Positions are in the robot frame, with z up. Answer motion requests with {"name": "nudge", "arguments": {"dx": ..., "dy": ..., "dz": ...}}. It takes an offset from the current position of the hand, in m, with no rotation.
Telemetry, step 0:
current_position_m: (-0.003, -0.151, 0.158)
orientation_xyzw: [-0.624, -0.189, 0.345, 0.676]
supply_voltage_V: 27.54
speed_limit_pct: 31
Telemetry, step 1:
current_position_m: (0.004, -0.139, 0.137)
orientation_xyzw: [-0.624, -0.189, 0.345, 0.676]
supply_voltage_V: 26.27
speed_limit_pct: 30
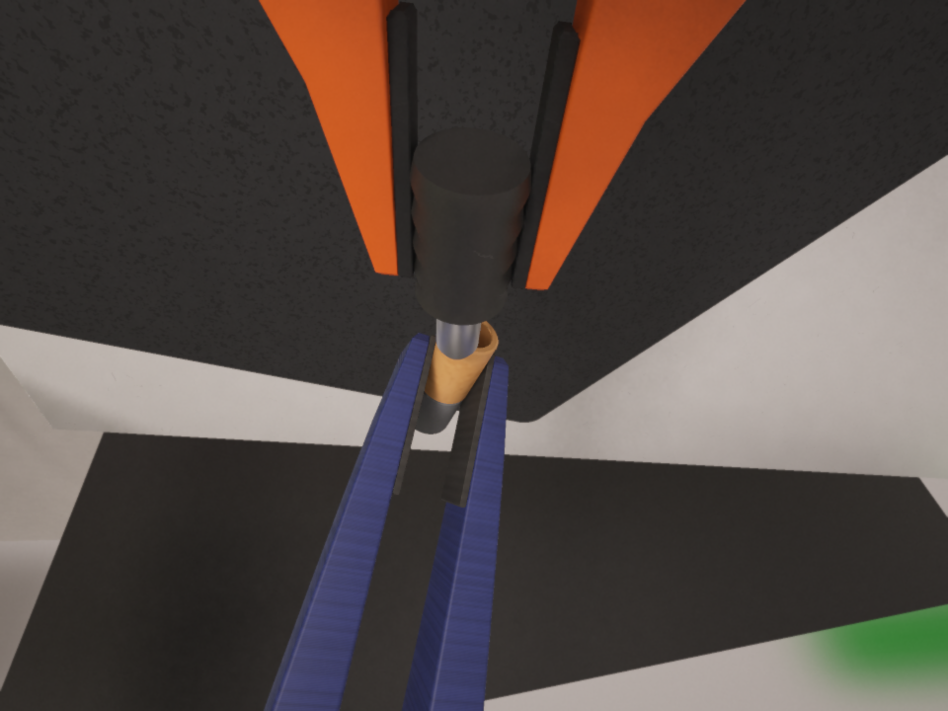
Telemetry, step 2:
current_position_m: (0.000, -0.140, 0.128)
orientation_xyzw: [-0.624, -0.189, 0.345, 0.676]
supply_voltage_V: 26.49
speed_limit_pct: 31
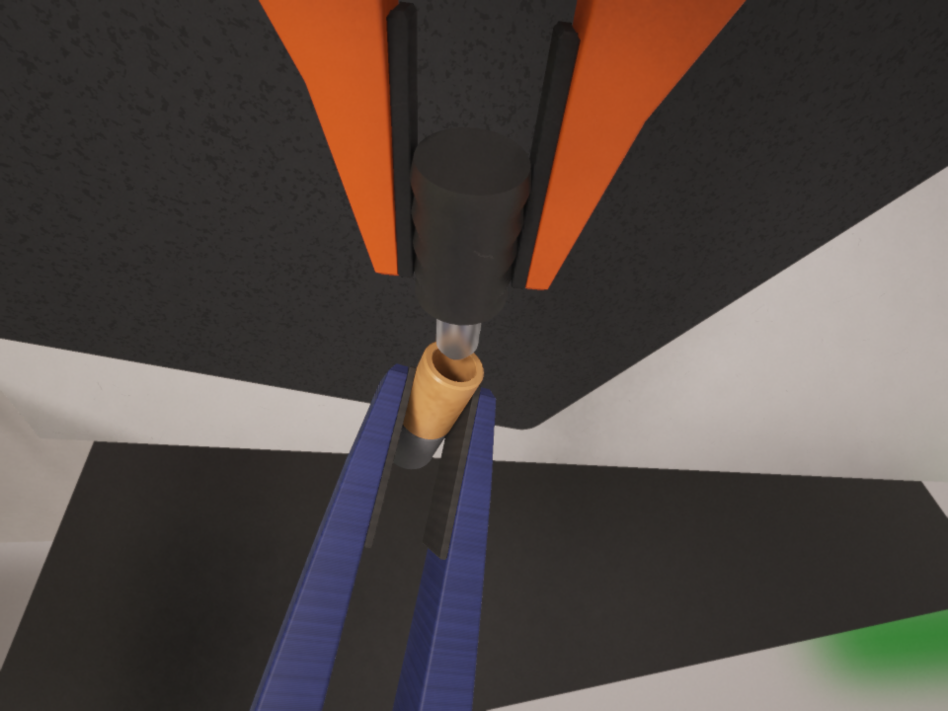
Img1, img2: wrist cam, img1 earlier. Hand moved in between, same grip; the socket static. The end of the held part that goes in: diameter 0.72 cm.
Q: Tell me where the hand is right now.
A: (0.000, -0.140, 0.128)
